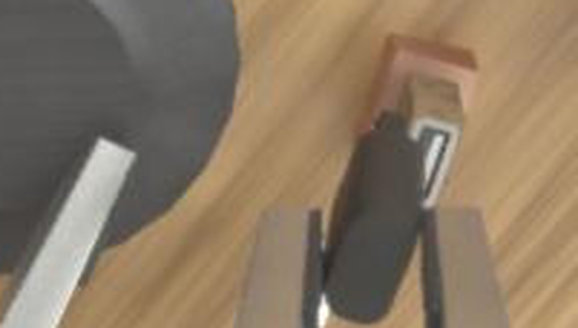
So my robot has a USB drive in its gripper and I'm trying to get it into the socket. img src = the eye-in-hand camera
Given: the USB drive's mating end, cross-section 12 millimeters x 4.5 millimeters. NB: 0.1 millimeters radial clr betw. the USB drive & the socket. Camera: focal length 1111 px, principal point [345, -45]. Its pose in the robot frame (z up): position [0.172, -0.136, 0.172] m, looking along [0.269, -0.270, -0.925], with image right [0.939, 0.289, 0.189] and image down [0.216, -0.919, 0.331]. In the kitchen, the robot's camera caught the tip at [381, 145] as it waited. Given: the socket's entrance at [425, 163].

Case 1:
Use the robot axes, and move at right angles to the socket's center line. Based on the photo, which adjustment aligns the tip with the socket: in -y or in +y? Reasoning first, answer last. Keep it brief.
Move right ≈ 6.5 mm, along [0.90, 0.39, 0.18]
Move away from the camera ≈ 4.1 mm, along [0.38, -0.92, 0.08]
y: 6.5 × 0.39 + 4.1 × -0.92 = -1.2 mm
=> -y
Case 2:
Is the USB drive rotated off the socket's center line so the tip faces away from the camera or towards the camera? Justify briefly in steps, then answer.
If it were straight, the USB drive would be seen about 26° from end-on
It's seen about 28° from end-on
Its tail end leans 28 - 26 = 2° away from the camera, so its tip points towards the camera
=> Towards
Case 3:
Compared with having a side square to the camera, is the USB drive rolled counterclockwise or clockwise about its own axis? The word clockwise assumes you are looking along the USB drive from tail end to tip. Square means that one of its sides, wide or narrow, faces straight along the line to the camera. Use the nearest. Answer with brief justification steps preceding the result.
Across its tip, its midline runs from [367, 140] to [395, 149]
Square to the camera, that would run from [367, 143] to [395, 146]
So it's rolled about 14° clockwise
=> Clockwise
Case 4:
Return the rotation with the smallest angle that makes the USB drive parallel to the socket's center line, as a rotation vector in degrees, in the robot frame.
[-3, 4, -1]
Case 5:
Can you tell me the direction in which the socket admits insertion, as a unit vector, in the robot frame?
[0.20, 0.00, -0.98]
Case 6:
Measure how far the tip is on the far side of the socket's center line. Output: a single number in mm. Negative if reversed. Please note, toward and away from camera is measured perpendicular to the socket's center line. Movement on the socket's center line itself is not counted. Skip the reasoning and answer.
-4.1
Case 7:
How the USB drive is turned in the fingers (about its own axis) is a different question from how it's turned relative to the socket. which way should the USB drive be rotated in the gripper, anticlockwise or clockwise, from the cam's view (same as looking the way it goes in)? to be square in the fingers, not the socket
anticlockwise
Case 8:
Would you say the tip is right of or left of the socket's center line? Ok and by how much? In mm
Left, 6.5 mm
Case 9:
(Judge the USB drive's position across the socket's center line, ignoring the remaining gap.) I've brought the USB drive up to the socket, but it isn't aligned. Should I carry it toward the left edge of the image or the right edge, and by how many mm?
The right edge, 6.5 mm
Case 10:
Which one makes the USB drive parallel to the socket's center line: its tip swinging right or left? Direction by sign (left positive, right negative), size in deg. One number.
5
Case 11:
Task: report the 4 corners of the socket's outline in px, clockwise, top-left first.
[422, 124], [452, 132], [427, 200], [398, 192]
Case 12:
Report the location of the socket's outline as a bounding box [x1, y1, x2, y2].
[398, 124, 452, 200]
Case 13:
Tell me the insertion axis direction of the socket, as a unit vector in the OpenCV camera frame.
[0.00, -0.28, 0.96]
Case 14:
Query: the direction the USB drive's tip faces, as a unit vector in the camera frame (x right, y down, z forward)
[0.08, -0.32, 0.95]
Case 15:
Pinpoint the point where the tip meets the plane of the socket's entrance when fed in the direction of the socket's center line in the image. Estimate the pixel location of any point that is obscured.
[381, 143]
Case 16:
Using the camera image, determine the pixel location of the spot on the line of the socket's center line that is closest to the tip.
[425, 164]
